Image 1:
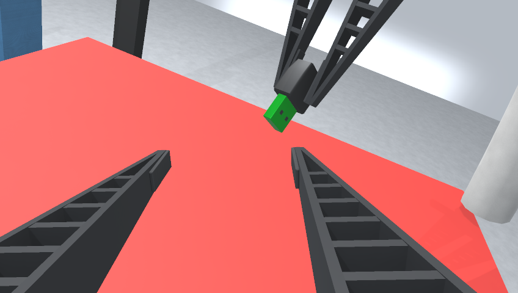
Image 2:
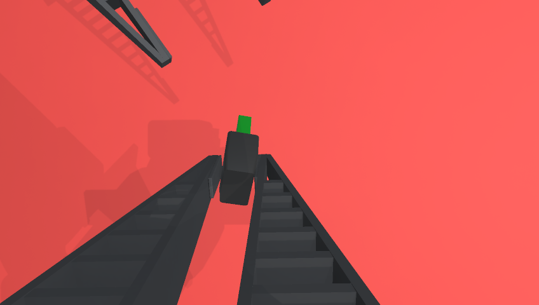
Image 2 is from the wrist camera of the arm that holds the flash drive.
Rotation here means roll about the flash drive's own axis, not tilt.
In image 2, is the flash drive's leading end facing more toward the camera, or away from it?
away

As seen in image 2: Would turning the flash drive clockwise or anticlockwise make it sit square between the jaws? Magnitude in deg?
13° anticlockwise

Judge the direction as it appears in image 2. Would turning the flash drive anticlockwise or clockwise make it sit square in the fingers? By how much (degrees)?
13° anticlockwise

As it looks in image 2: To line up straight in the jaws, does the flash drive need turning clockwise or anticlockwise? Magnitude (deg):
13° anticlockwise
